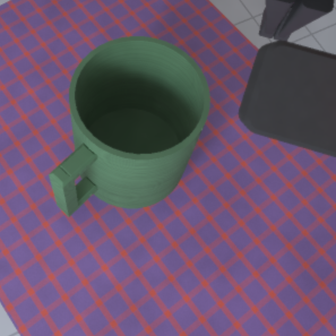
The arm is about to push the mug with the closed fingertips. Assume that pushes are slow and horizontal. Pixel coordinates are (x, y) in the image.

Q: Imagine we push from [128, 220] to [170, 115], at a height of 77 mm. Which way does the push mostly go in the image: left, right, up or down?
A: up

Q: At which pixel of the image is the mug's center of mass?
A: [128, 138]

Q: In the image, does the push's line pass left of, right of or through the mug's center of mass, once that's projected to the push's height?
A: Right of it

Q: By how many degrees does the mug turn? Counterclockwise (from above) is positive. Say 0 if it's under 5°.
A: 40
